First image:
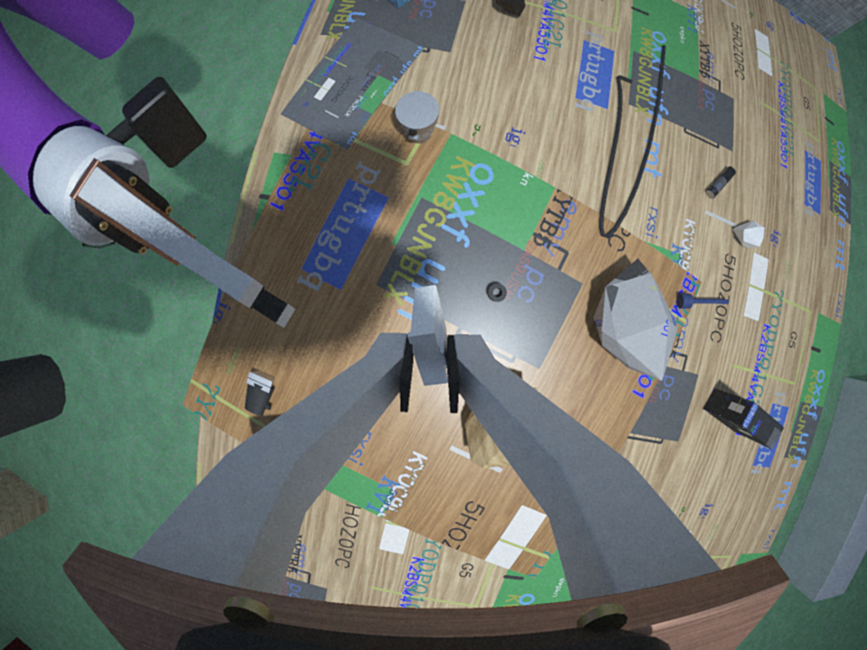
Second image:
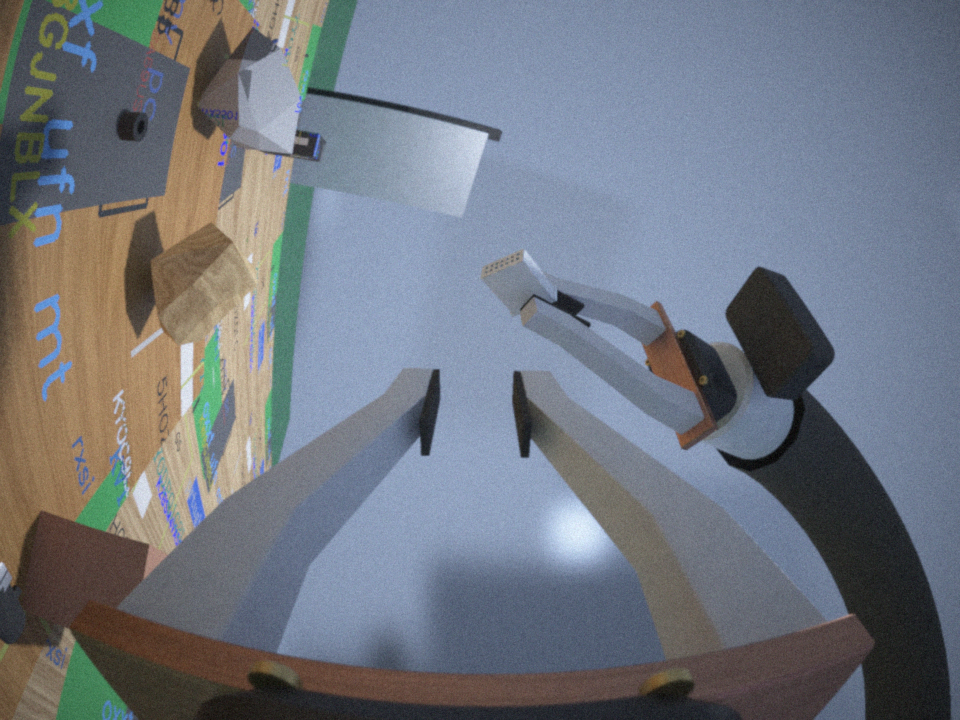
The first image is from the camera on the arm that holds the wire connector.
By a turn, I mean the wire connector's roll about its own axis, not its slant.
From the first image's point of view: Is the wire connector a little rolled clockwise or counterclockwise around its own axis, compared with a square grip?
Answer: Counterclockwise
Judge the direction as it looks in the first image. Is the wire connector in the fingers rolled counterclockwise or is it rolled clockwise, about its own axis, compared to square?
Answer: Counterclockwise
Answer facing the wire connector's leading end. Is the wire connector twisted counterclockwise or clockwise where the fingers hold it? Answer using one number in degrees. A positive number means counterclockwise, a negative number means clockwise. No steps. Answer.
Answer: -12.7
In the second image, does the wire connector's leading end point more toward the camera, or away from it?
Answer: Toward
